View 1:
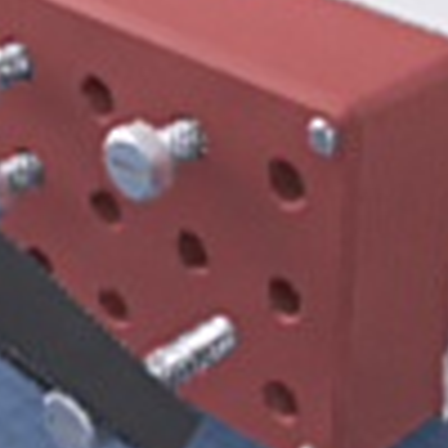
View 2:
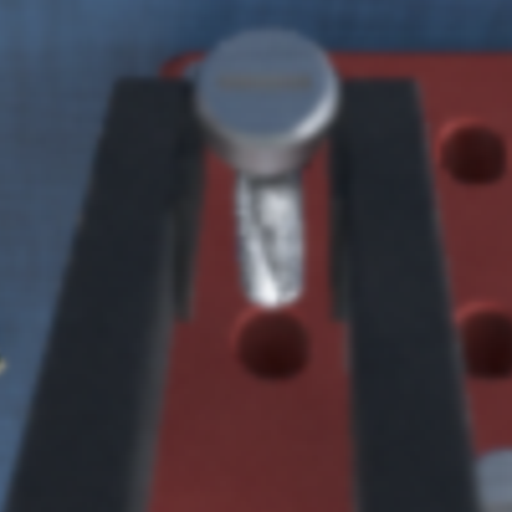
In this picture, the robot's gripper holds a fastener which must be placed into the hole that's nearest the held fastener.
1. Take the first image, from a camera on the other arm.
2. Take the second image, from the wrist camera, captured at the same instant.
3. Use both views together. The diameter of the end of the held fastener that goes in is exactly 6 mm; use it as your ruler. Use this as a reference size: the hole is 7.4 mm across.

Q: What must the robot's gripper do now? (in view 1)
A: It's lined up and straight, so push it straight in.
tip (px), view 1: (223, 333)
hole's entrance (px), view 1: (282, 299)
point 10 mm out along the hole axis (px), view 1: (241, 324)
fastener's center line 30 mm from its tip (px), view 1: (83, 418)
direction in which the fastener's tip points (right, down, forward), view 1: [0.67, -0.48, 0.57]
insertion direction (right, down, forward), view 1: [0.67, -0.47, 0.57]
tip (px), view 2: (271, 277)
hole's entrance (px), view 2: (272, 341)
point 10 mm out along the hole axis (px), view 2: (271, 294)
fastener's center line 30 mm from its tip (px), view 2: (266, 104)
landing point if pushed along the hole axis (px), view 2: (273, 344)
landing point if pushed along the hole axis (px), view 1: (282, 297)
